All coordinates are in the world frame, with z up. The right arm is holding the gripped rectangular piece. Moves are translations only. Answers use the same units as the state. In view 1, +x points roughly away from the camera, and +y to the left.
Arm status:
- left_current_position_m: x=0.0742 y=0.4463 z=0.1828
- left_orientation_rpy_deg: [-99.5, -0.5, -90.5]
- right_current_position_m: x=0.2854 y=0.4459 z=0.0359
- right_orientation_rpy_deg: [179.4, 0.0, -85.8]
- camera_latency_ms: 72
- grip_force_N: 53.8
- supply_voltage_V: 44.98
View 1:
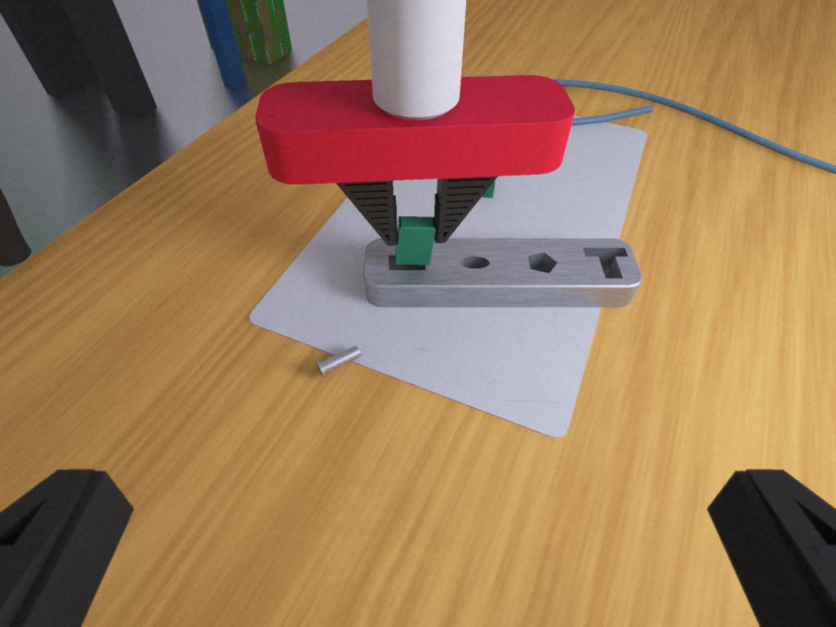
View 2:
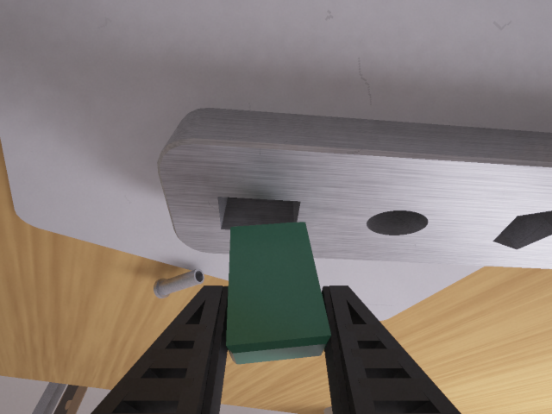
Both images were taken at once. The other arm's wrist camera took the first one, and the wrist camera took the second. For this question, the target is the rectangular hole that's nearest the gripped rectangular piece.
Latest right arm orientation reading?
[179.4, 0.0, -85.8]
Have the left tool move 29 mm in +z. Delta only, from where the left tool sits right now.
x=0.0000 y=0.0000 z=0.0290
